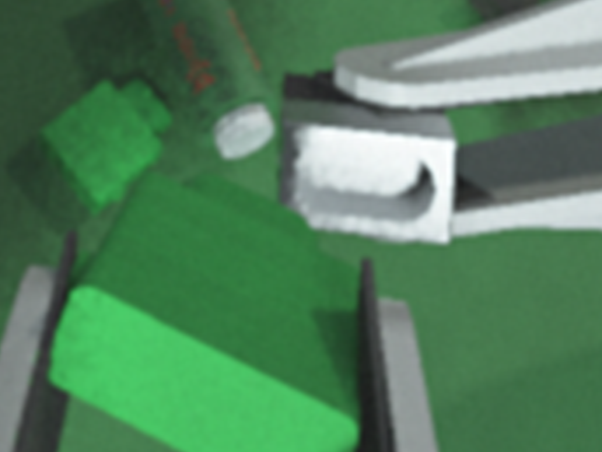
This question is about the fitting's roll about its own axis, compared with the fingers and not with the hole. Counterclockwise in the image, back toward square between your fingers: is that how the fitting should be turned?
Yes
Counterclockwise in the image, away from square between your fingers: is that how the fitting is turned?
No
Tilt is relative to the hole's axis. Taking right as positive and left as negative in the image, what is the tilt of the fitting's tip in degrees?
5°
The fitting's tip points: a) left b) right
b
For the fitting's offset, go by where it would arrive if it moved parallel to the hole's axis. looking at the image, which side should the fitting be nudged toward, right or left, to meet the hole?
right
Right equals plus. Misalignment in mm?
-15.7 mm
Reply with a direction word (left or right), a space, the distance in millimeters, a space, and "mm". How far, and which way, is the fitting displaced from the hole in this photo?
left 15.7 mm
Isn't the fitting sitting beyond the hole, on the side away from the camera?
No
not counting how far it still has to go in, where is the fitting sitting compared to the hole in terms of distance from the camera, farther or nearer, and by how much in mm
nearer, 6.5 mm
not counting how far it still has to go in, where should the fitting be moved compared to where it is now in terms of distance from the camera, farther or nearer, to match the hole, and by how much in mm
farther, 6.5 mm
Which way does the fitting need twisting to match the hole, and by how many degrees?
Counterclockwise, 16°
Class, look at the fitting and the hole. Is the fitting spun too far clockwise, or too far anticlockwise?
clockwise
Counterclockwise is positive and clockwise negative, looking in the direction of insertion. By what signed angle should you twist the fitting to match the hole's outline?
+16°
